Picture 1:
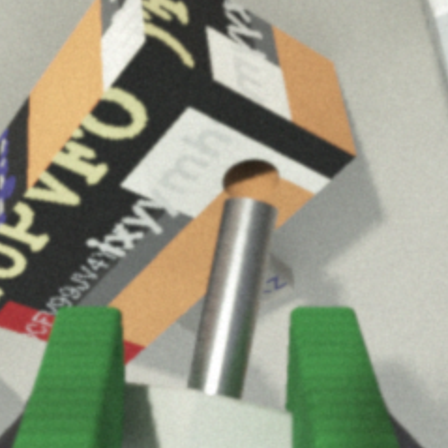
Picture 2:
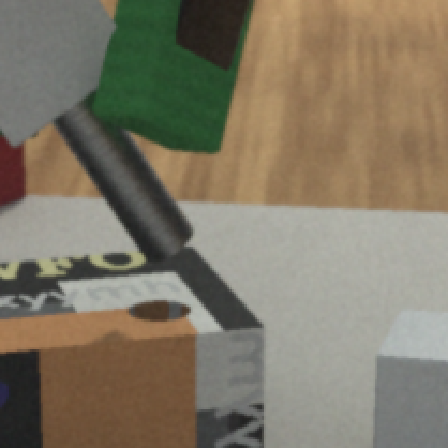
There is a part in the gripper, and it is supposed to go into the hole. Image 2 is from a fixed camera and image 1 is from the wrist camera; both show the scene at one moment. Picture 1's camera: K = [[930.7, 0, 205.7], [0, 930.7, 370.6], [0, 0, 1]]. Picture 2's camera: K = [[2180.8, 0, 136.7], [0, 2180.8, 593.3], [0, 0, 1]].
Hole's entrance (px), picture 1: (251, 180)
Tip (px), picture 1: (251, 206)
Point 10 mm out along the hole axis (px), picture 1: (259, 231)
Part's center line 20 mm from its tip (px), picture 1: (223, 347)
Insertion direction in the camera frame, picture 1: [-0.09, -0.84, 0.54]
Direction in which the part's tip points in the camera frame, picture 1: [0.20, -0.98, 0.08]
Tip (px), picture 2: (169, 242)
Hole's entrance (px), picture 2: (159, 310)
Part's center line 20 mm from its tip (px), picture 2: (90, 127)
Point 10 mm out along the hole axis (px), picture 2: (158, 239)
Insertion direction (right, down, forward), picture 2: [0.01, 0.90, 0.45]
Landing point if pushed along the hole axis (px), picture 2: (169, 302)
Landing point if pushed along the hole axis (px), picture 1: (244, 163)

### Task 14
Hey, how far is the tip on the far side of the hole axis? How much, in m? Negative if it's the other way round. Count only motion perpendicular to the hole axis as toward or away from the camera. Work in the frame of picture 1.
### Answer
-0.0037

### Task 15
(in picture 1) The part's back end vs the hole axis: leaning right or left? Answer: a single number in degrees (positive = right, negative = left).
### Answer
-20

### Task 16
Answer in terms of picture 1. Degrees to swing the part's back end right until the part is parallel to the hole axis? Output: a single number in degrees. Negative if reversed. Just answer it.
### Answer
20

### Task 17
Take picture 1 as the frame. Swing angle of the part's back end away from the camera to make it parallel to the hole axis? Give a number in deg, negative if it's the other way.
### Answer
-27

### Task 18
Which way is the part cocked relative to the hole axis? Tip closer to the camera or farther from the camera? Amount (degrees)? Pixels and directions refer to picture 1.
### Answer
27 degrees closer
